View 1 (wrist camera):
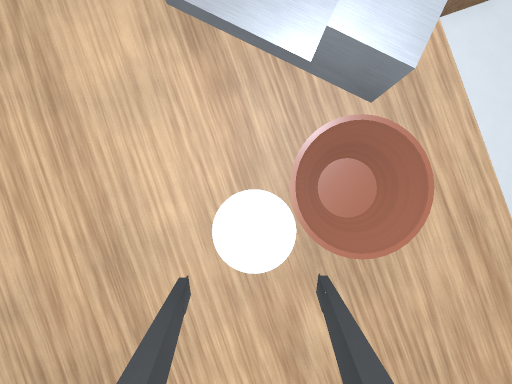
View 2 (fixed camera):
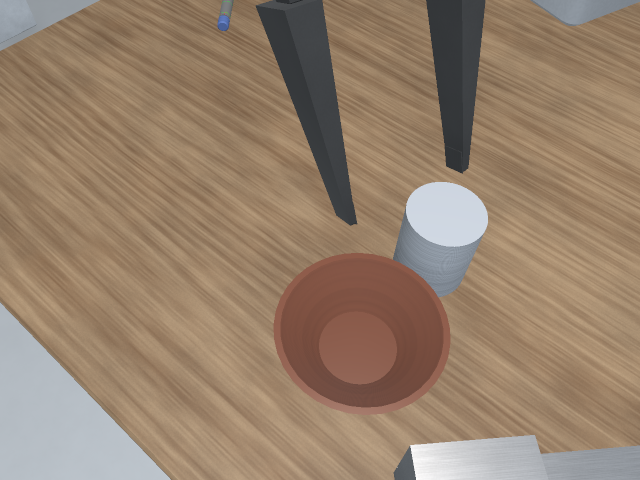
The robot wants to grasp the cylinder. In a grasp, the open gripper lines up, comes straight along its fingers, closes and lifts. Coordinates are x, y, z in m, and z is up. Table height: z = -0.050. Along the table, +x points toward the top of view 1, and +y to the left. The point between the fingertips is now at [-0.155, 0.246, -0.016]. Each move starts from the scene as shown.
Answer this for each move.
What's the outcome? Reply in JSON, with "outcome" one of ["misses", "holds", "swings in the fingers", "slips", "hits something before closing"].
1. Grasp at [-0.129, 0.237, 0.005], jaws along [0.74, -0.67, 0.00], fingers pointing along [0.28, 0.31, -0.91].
{"outcome": "slips"}
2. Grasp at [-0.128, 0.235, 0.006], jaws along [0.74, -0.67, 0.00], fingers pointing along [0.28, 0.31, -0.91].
{"outcome": "slips"}
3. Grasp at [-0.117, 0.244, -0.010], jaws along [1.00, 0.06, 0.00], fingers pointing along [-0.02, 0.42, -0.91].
{"outcome": "holds"}
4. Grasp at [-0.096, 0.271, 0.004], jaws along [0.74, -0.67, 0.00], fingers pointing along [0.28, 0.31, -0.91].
{"outcome": "misses"}
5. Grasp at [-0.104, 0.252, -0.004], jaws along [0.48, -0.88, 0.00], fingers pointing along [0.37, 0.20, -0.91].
{"outcome": "holds"}
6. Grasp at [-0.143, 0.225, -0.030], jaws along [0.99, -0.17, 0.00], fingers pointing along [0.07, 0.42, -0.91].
{"outcome": "hits something before closing"}
